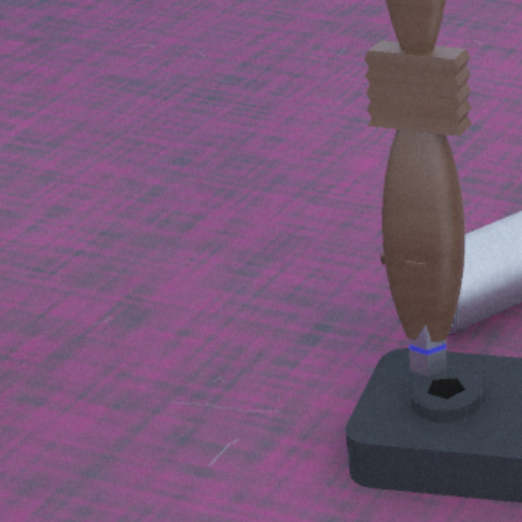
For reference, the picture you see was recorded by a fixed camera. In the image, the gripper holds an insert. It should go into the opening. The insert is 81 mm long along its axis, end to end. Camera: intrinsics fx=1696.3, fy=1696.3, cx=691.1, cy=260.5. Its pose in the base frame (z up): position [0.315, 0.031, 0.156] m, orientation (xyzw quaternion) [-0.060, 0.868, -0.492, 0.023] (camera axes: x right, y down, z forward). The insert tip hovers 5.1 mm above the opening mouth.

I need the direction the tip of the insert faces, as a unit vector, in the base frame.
[0.00, 0.11, -0.99]
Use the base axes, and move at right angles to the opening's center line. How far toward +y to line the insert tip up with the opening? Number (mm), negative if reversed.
-2.6
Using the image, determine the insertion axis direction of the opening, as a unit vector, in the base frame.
[0.00, 0.00, -1.00]
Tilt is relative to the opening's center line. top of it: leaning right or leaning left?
right
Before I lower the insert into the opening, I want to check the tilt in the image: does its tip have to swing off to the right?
Yes
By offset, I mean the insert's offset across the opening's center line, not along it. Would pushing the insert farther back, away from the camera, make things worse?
No
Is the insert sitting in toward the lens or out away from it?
in
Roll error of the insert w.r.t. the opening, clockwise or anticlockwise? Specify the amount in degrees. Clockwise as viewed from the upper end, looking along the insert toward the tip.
5 degrees clockwise
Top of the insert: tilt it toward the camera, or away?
Toward
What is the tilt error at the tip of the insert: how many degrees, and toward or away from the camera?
6° toward the camera
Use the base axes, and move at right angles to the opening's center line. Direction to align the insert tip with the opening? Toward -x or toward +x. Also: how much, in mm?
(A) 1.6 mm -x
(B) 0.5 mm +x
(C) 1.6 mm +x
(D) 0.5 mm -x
A
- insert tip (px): (428, 367)
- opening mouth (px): (445, 387)
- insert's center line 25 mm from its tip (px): (423, 209)
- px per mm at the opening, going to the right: 6.9
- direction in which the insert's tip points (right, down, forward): [-0.03, 0.91, 0.42]
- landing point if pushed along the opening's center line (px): (430, 396)
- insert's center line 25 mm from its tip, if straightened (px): (417, 217)
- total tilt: 6 degrees
